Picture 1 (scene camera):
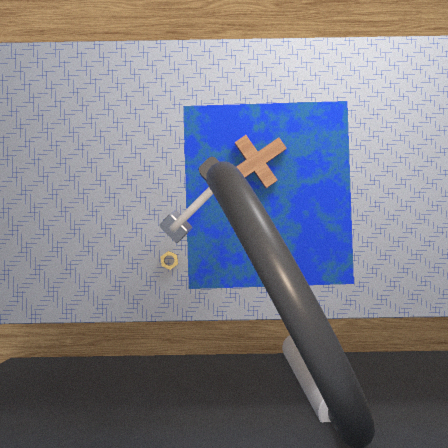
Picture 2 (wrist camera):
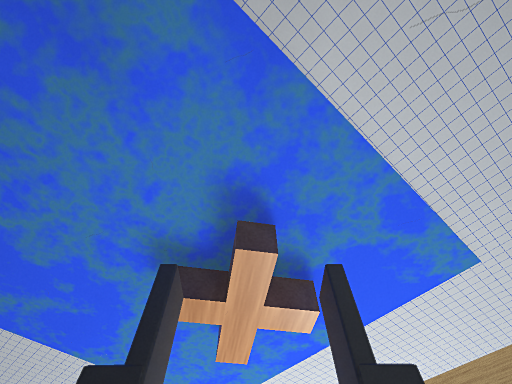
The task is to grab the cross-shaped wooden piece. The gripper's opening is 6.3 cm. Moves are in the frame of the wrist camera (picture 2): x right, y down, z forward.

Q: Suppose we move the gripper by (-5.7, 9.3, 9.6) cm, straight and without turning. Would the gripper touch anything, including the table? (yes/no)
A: no
